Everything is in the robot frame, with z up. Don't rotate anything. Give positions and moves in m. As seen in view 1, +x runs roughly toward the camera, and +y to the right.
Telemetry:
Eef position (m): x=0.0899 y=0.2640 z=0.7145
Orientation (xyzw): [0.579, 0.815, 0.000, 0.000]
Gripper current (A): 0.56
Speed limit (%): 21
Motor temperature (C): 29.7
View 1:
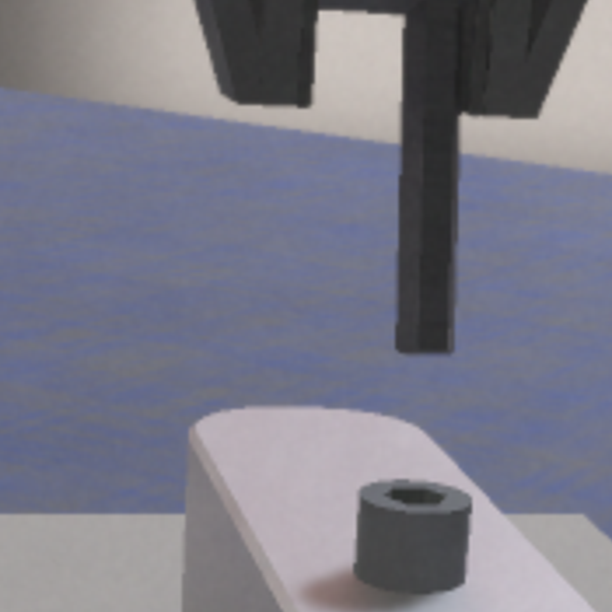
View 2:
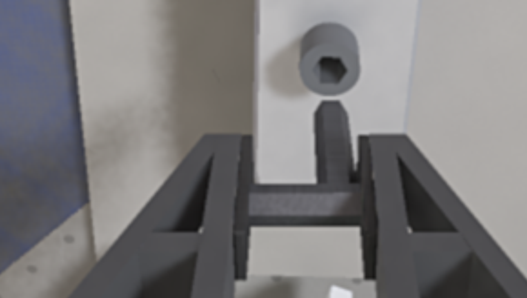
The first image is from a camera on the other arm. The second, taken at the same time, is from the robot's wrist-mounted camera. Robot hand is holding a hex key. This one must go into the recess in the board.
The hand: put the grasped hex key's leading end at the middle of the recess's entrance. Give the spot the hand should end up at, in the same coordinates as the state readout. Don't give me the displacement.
x=0.0898 y=0.2642 z=0.7020
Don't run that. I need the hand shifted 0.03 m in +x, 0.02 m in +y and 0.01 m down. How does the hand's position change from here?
x=0.0300 y=0.0200 z=-0.0100
